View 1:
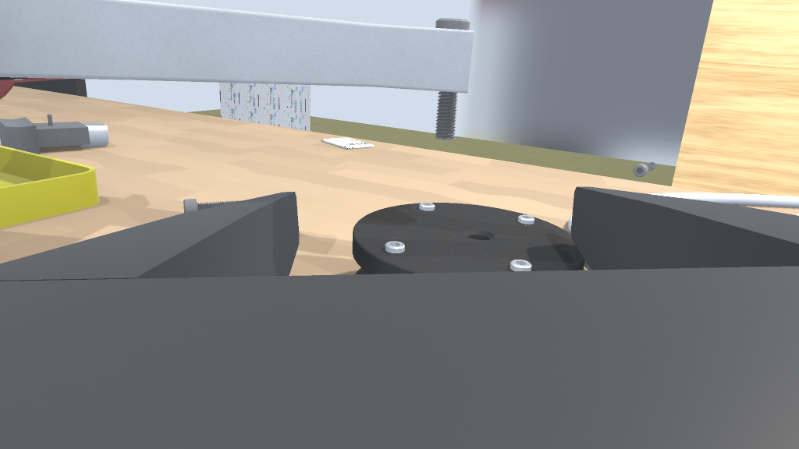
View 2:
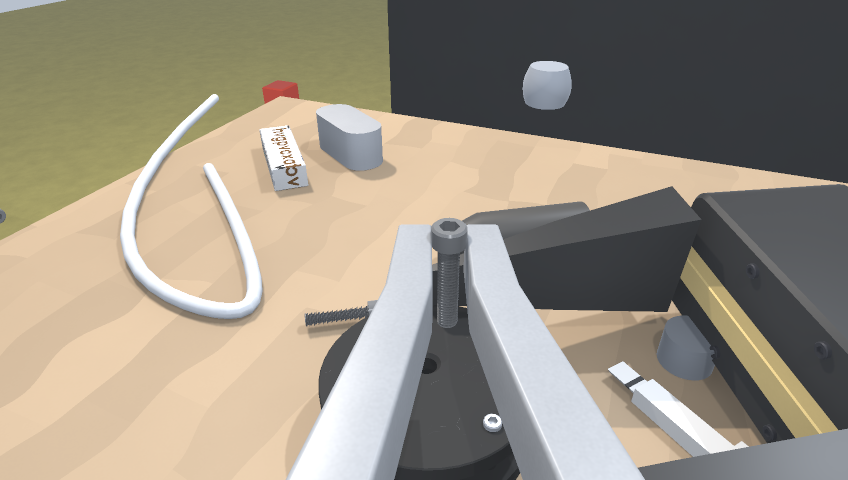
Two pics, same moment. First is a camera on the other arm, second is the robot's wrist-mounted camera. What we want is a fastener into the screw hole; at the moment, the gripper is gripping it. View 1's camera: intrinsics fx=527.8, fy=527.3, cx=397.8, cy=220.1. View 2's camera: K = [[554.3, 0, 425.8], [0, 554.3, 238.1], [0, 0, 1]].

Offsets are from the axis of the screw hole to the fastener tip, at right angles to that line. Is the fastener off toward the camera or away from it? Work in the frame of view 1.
toward
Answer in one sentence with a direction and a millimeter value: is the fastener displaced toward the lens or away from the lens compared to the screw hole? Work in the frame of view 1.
It is displaced 6.5 mm toward the lens.
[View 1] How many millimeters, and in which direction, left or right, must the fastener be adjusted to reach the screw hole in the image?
13.3 mm, right
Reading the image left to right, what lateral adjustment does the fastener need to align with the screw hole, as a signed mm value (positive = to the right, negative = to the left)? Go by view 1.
+13.3 mm
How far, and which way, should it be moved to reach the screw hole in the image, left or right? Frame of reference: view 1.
13.3 mm right
